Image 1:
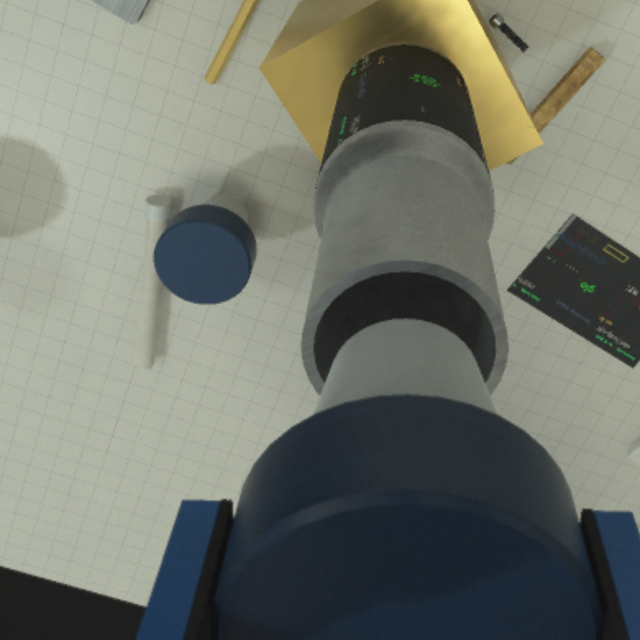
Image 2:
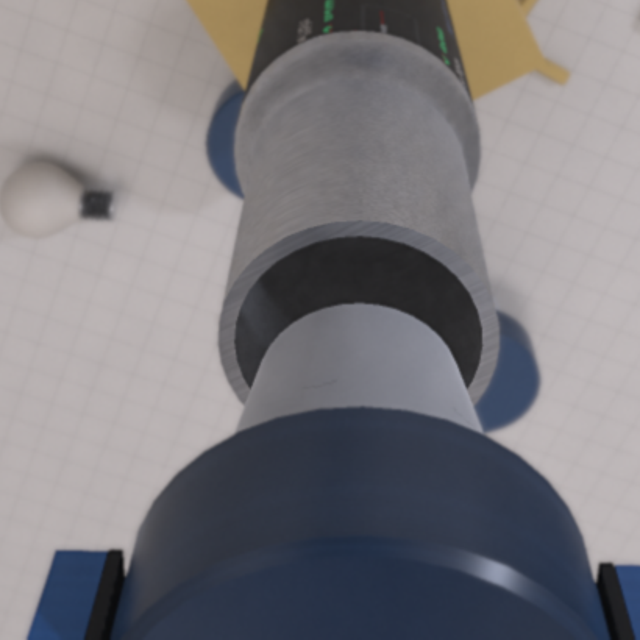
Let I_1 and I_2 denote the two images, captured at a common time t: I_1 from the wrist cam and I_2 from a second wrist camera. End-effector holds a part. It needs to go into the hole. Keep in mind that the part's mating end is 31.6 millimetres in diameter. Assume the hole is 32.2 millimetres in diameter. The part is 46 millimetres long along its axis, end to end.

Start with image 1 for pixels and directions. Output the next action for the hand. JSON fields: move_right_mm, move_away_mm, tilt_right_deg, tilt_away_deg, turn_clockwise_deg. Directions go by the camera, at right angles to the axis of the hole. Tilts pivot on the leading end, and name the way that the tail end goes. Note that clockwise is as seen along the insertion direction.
{"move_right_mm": 0.0, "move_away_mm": 0.3, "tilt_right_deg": 0, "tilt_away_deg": 0, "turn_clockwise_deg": 0}
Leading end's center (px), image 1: [404, 382]
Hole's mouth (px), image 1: [404, 351]
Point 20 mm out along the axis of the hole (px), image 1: [405, 430]
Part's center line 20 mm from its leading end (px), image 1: [405, 472]
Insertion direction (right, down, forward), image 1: [0.01, -0.38, 0.93]
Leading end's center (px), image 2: [358, 389]
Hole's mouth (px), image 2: [358, 344]
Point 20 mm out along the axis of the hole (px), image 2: [358, 451]
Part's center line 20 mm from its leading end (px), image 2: [358, 512]
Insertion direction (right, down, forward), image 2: [0.01, -0.38, 0.93]
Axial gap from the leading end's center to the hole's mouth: 8.8 mm
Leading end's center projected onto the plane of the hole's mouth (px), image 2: [358, 345]
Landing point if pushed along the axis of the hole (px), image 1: [404, 349]
